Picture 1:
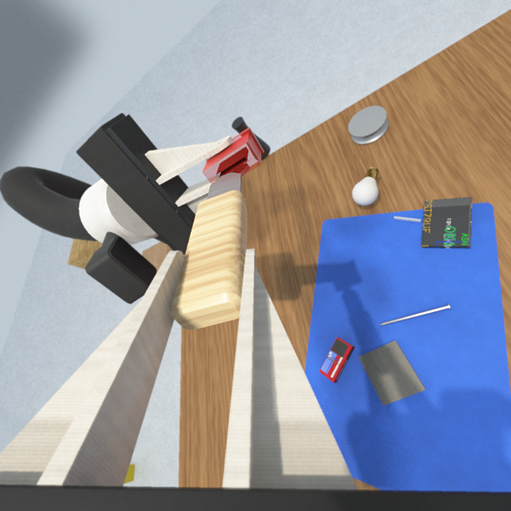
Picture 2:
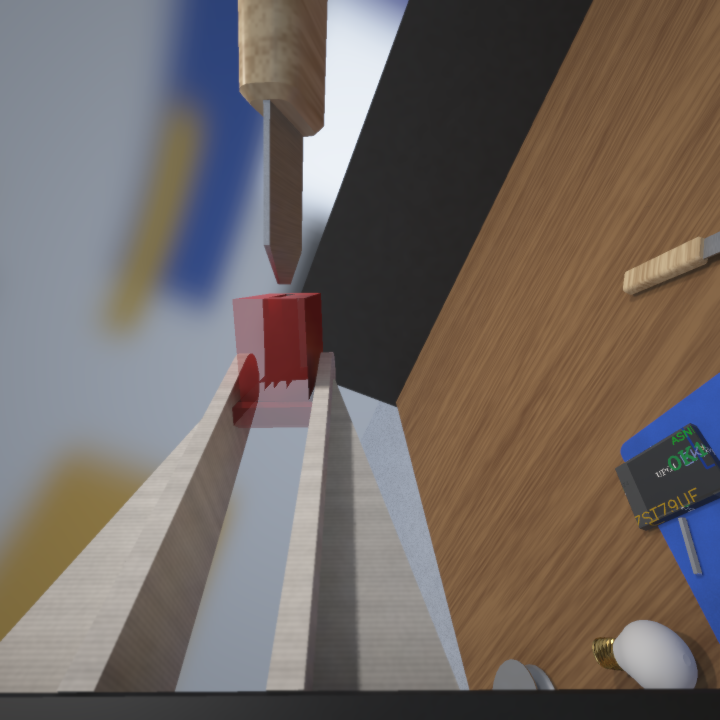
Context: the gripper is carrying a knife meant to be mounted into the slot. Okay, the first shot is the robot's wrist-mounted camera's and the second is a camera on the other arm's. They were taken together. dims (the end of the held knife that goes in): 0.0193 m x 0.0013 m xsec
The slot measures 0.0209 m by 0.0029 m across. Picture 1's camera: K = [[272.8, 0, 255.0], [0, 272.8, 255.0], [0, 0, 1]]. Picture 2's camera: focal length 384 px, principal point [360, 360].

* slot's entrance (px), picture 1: [231, 168]
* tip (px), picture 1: [226, 174]
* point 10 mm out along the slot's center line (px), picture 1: [229, 174]
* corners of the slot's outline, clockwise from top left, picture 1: [215, 175], [244, 156], [247, 161], [218, 179]
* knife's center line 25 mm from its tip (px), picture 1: [223, 194]
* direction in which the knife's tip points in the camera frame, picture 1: [-0.02, -0.65, 0.76]
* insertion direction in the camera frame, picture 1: [0.01, -0.61, 0.79]
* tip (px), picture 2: [284, 284]
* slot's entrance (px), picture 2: [284, 295]
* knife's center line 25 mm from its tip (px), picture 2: [285, 169]
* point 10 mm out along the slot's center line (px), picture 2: [281, 253]
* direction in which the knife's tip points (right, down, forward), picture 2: [-0.05, 0.98, 0.20]
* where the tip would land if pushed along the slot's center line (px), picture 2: [285, 296]
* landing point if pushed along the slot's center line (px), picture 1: [226, 173]
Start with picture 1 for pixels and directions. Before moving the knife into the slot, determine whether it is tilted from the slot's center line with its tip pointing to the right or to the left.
left
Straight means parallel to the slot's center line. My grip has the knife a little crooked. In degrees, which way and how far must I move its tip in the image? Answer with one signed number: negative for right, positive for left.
-3°
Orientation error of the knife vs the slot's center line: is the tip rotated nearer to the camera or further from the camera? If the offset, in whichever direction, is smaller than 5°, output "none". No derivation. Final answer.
none
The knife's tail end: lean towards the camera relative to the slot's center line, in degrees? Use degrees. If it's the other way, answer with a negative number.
-2
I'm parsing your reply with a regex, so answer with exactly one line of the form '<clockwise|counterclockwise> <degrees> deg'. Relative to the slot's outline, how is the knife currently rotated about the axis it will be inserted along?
clockwise 11 deg
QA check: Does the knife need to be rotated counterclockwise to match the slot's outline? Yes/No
Yes
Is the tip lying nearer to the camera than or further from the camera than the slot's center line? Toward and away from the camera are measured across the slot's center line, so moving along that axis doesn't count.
further
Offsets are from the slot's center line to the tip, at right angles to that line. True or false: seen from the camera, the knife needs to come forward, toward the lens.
True
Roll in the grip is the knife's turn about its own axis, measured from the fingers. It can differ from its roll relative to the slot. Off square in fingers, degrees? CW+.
-18°
